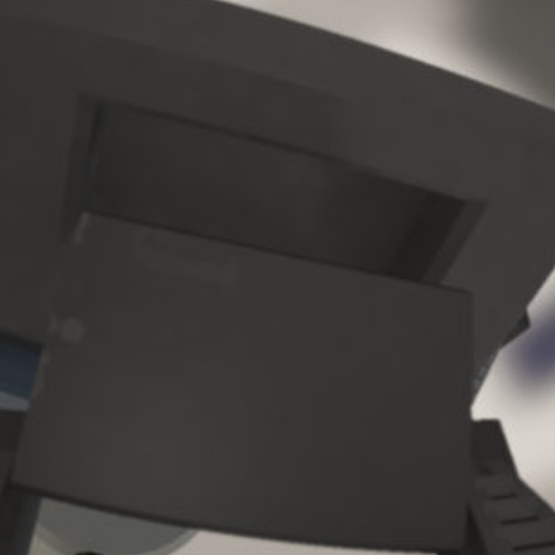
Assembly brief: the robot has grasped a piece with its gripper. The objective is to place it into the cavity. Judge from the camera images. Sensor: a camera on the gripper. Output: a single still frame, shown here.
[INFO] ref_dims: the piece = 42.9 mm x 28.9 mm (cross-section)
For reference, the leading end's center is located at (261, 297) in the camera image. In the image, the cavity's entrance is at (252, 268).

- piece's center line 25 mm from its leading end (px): (230, 500)
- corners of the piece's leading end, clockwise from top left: (91, 210), (465, 290), (377, 355), (101, 299)
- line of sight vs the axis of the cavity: 41 deg
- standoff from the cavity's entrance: 9.6 mm
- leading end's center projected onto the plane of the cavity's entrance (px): (261, 249)
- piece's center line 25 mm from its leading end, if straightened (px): (261, 474)
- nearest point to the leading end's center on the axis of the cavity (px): (251, 317)

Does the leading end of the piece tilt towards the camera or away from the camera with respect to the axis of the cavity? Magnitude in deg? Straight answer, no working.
towards, 25 deg

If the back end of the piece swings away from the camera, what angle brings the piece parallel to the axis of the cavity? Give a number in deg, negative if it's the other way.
-25

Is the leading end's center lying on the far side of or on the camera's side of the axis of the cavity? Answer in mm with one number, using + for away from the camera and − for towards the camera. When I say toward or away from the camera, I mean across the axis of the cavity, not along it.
-3.6

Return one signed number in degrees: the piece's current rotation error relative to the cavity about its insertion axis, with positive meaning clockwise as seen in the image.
-4

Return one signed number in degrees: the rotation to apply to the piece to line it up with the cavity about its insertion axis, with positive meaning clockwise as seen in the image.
4

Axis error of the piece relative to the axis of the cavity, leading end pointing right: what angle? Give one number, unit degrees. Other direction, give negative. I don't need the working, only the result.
8

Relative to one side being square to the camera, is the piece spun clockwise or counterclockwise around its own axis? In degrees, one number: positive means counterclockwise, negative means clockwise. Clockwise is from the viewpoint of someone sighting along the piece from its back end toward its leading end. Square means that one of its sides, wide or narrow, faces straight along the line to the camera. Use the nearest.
-8

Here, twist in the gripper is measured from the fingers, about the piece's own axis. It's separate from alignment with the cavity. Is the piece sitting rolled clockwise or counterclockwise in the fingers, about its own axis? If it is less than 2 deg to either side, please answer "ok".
clockwise
